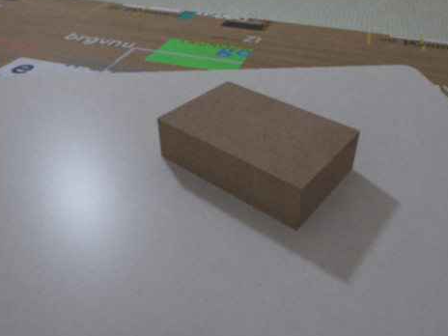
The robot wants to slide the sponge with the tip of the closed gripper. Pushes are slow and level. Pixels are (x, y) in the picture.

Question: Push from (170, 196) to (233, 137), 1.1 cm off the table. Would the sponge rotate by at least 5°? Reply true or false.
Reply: true
